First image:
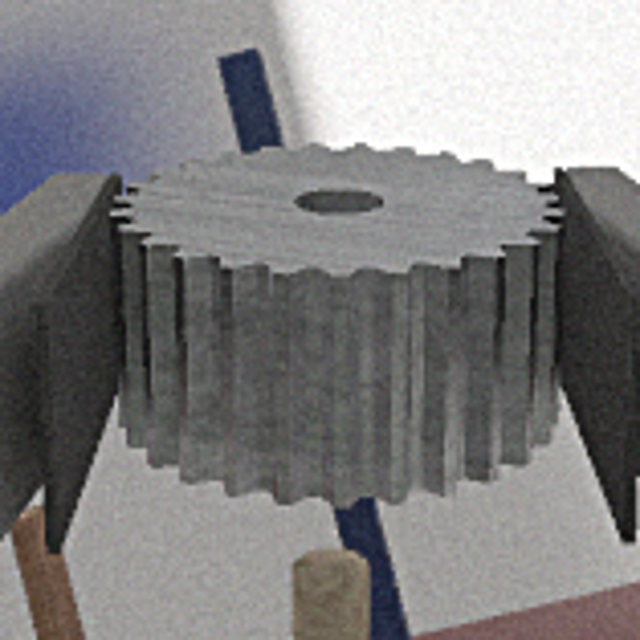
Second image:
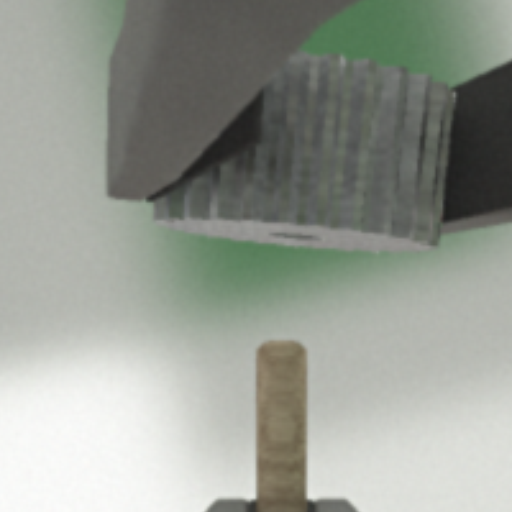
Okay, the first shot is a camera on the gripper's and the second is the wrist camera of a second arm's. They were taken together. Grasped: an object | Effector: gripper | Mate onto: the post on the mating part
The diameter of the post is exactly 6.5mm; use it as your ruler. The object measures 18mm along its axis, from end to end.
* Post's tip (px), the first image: (329, 556)
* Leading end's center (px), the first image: (339, 409)
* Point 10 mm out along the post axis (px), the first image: (327, 440)
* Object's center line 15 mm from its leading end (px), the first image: (339, 236)
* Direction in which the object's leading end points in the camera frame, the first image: [0.00, 0.95, 0.31]
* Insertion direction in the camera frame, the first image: [0.01, 0.99, 0.11]
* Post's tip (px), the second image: (281, 343)
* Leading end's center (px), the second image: (295, 236)
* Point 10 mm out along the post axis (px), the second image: (281, 265)
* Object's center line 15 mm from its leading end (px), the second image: (306, 111)
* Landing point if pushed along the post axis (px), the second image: (295, 340)
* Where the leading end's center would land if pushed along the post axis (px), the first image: (341, 564)
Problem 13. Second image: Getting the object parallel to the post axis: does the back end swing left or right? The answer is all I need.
Left
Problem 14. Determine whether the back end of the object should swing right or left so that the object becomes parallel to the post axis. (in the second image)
Left
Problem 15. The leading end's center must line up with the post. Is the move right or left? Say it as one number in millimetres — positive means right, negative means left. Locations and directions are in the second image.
-1.8
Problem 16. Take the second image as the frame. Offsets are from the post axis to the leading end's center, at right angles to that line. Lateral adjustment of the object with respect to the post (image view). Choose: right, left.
Left
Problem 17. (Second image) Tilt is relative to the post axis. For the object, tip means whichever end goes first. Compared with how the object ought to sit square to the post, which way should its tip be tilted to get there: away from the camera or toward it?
Toward it
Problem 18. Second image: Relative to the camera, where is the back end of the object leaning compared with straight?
Toward the camera
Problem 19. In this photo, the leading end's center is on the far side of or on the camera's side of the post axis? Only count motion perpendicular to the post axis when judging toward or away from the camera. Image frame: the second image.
Camera's side
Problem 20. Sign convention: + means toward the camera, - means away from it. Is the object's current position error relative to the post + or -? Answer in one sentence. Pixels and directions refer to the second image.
The error is +.
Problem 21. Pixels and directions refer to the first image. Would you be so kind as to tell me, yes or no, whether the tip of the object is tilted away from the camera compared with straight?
Yes
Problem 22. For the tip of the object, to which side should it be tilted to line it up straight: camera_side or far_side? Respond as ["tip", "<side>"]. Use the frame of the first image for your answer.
["tip", "camera_side"]
